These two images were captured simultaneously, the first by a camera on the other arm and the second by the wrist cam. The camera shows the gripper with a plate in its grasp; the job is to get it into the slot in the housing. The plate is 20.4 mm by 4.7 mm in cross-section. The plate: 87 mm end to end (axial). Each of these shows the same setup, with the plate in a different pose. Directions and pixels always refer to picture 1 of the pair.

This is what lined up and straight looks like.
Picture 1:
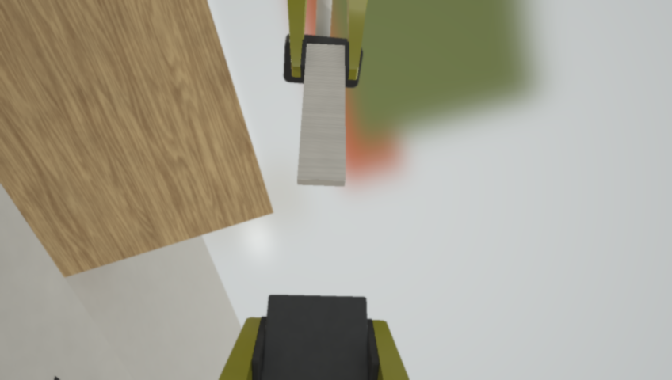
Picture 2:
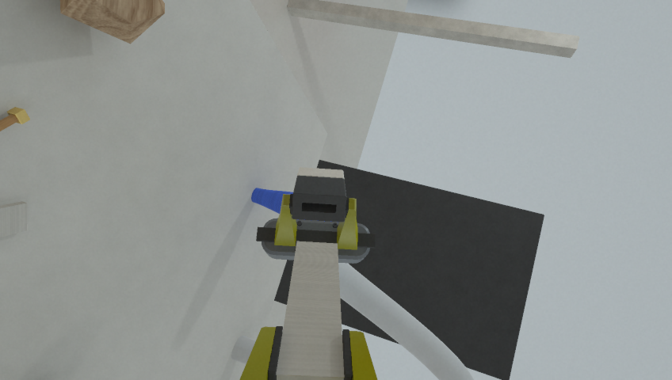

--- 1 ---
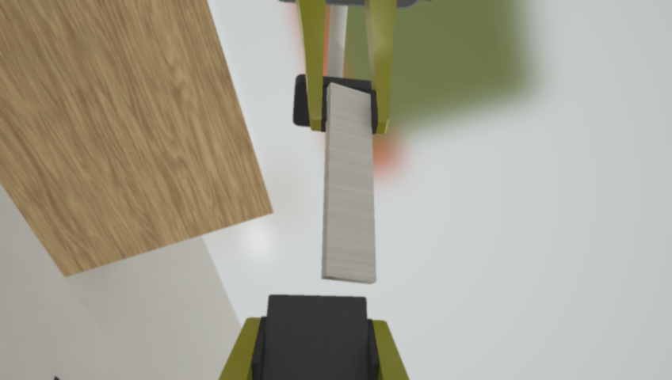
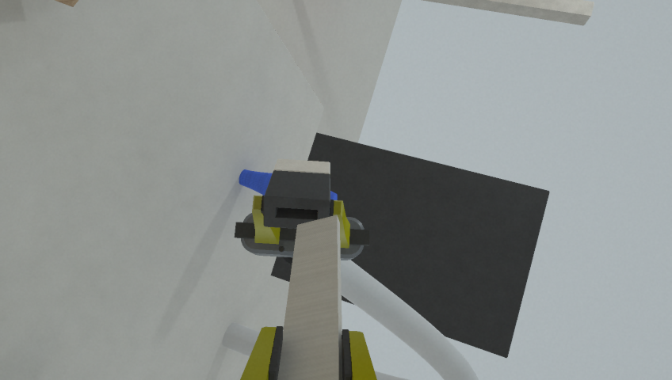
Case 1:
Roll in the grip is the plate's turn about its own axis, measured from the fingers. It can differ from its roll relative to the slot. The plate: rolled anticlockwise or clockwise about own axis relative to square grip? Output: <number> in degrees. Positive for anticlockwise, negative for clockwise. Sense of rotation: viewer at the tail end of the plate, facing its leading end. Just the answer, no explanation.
21
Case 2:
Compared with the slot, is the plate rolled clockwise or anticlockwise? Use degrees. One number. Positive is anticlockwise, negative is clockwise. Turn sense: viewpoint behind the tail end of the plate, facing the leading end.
21
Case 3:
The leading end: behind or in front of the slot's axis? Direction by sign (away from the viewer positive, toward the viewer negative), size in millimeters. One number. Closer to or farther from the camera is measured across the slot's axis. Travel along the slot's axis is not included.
0.4
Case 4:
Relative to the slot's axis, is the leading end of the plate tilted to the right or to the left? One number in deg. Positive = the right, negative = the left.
0
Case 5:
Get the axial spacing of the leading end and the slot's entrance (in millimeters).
8.5 mm

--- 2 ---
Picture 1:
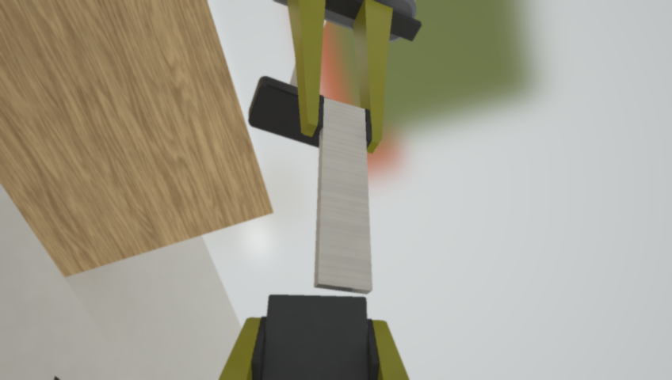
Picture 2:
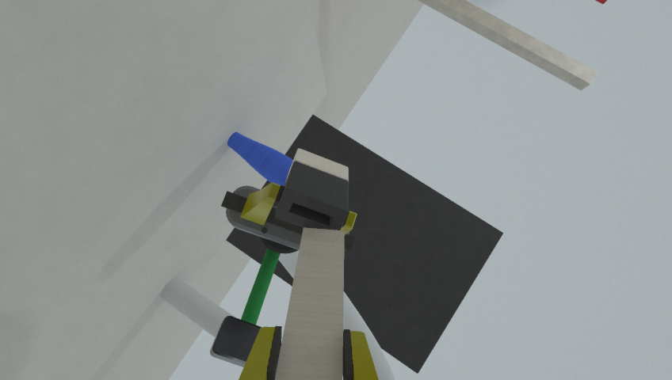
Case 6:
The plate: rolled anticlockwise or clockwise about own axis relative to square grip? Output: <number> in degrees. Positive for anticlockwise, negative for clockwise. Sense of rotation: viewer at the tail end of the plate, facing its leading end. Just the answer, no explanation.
0
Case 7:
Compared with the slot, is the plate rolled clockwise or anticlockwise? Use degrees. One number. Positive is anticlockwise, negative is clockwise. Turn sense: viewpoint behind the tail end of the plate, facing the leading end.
18
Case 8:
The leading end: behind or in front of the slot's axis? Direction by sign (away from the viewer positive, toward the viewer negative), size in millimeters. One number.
-5.0
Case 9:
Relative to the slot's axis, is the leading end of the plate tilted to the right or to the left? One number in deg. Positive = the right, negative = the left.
0
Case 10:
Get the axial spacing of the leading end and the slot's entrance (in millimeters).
3.4 mm

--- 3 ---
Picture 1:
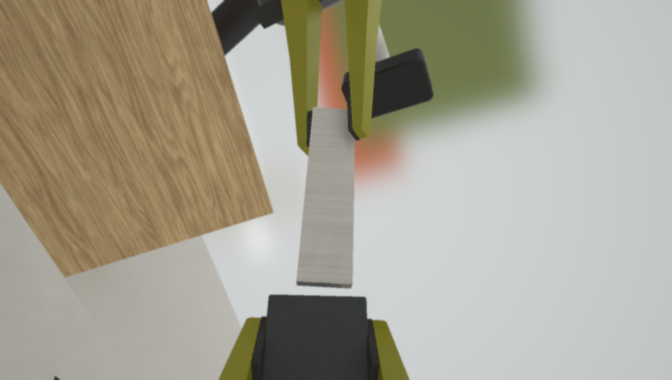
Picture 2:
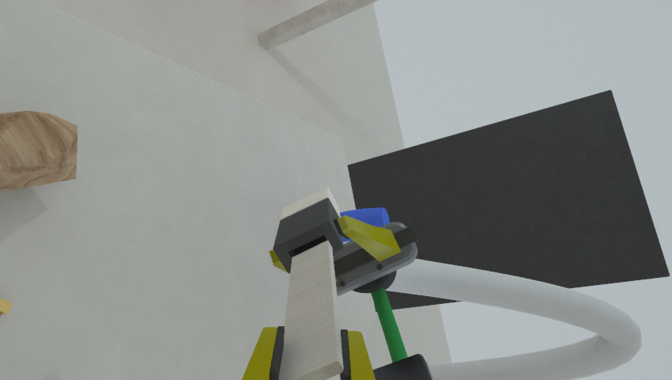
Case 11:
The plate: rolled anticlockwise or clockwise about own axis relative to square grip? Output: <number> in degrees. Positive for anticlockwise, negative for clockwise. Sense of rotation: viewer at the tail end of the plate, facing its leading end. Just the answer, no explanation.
31
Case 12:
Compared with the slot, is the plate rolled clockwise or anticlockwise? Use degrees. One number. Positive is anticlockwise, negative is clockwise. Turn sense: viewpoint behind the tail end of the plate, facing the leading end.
0
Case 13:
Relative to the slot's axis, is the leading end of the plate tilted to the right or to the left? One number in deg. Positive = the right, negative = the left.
-2
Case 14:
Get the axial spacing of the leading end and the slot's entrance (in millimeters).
6.5 mm

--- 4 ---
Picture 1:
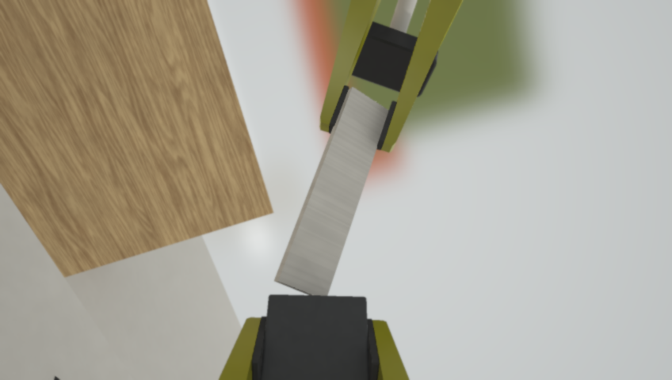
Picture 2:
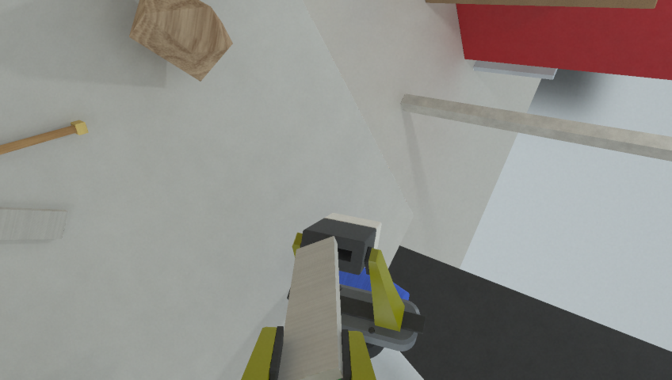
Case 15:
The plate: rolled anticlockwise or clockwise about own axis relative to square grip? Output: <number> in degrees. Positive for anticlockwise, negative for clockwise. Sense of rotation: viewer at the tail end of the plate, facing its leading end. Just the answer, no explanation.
26
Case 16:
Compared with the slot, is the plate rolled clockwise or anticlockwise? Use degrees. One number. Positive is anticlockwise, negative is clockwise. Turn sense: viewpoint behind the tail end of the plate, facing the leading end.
28
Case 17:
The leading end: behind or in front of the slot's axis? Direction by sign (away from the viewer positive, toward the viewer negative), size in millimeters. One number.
3.1
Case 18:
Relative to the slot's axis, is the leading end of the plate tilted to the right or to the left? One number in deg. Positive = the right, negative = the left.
-17
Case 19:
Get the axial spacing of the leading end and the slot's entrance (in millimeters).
5.1 mm
